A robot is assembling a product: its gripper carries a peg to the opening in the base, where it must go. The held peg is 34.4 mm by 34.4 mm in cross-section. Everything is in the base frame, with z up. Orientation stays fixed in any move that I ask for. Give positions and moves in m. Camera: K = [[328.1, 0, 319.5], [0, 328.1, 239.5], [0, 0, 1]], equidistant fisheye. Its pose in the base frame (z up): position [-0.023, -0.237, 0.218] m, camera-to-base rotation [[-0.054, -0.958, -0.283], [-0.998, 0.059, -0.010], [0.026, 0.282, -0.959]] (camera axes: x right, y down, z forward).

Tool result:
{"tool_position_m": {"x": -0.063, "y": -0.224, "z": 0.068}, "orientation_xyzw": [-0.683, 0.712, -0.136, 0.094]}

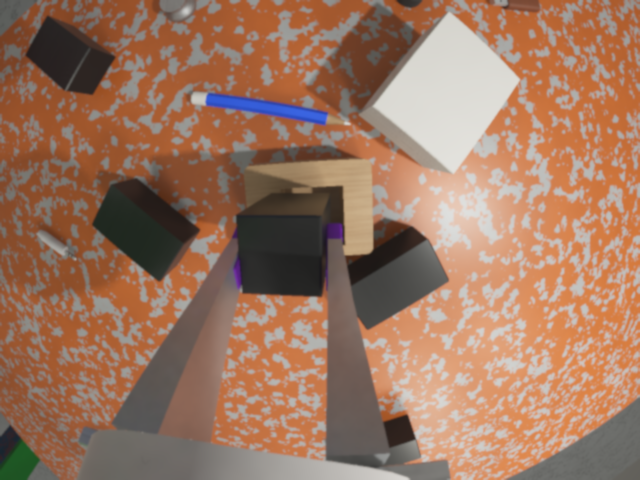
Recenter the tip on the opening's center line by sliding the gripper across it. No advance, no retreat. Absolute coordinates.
{"x": -0.061, "y": -0.231, "z": 0.068}
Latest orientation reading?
[-0.683, 0.712, -0.136, 0.094]
